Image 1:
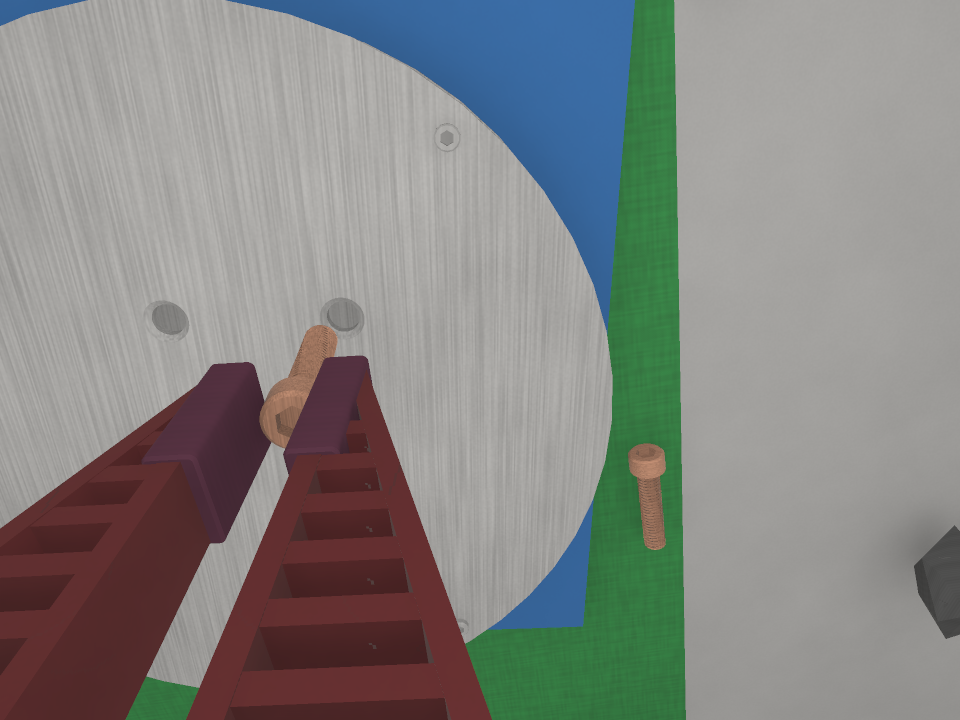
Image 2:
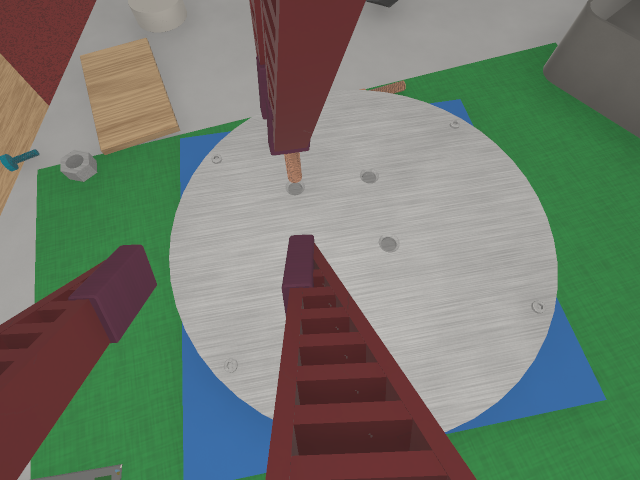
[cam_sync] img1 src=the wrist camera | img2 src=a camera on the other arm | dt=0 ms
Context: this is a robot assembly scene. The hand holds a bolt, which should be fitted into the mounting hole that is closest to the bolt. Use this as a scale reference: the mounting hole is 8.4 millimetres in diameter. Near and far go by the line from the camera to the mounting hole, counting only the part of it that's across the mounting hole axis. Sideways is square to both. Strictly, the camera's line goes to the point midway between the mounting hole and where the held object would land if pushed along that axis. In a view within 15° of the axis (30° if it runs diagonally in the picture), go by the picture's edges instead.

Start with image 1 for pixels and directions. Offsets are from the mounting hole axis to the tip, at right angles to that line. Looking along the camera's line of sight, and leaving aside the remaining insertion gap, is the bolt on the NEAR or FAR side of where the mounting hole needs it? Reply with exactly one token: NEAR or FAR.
FAR
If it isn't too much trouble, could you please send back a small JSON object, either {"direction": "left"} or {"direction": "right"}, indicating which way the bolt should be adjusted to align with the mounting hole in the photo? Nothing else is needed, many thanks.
{"direction": "right"}
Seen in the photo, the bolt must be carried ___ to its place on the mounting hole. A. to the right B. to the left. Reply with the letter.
A
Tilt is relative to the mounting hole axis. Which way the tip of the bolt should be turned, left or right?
It should be turned to the right.
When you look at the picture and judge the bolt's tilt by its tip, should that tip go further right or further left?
The tip should go further right.
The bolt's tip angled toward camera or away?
away
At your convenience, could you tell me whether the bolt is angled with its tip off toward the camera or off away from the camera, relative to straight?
Away
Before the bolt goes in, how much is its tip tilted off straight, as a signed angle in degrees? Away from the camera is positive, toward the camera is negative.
+2°
